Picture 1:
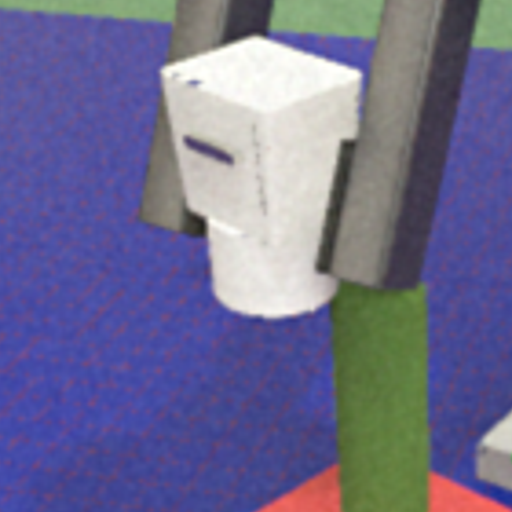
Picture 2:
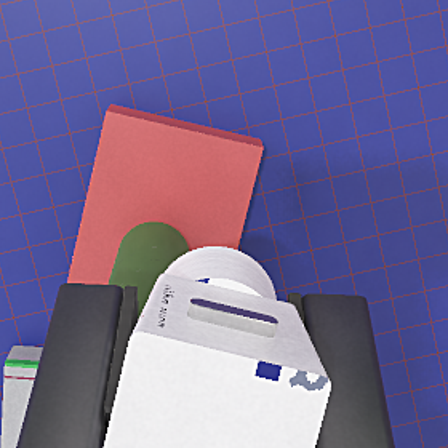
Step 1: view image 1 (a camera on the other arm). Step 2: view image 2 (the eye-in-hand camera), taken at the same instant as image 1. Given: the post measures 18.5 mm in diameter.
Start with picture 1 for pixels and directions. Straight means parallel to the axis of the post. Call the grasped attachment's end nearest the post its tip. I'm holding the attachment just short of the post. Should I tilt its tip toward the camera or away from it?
Toward the camera.
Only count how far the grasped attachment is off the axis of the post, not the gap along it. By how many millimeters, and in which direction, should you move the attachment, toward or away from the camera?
1 mm away from the camera
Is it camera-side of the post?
Yes.
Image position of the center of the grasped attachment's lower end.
[276, 286]
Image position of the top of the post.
[377, 281]
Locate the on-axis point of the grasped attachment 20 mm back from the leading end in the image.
[269, 187]
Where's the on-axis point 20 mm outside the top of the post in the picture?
[373, 181]
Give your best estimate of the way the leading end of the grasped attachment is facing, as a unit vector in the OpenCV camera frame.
[-0.03, 0.83, 0.56]
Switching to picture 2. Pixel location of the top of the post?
[135, 361]
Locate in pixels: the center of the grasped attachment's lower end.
[215, 305]
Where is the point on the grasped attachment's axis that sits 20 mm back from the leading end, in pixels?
[214, 357]
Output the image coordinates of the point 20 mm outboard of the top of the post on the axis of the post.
[124, 425]
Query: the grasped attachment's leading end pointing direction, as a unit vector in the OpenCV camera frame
[0.02, -0.09, 1.00]
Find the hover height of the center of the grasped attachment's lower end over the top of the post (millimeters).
1 mm
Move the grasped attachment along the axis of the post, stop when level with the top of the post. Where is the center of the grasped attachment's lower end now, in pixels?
[215, 303]
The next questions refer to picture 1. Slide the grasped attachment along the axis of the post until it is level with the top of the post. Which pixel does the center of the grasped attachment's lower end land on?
[276, 289]
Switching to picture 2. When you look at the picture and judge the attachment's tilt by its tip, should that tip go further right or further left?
The tip should go further left.
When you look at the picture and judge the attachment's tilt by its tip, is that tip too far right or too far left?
The tip is too far right.
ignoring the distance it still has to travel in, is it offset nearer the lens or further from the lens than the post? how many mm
nearer the lens, 12 mm
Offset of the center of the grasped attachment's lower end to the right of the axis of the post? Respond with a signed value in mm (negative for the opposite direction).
14
